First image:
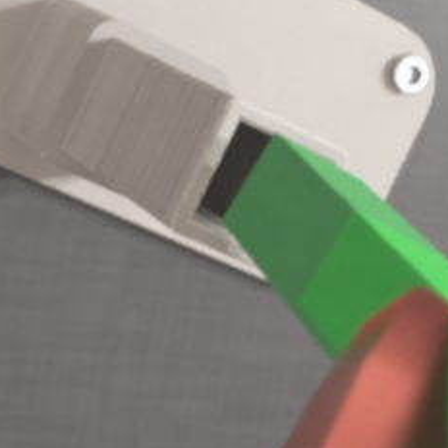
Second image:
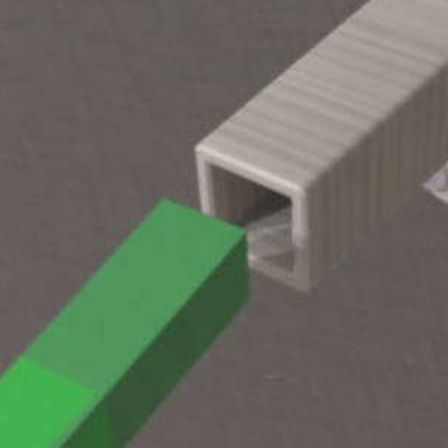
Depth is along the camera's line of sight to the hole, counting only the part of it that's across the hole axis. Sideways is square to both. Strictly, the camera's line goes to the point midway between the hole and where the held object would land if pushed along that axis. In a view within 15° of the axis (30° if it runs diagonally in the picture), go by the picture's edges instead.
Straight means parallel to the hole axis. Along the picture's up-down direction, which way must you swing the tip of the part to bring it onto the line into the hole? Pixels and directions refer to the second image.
Downward
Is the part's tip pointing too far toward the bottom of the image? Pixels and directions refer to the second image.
No
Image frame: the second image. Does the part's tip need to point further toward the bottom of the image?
Yes
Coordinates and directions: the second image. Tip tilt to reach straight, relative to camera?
2° toward the camera.
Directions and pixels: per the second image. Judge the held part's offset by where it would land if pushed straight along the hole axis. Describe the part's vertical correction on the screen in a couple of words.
Move it down
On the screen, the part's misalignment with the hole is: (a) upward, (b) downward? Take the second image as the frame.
(a) upward
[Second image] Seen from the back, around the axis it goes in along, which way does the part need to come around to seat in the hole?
Counterclockwise
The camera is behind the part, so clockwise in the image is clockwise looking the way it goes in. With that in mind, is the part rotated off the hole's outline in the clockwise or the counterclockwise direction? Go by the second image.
It's rotated off in the clockwise direction.
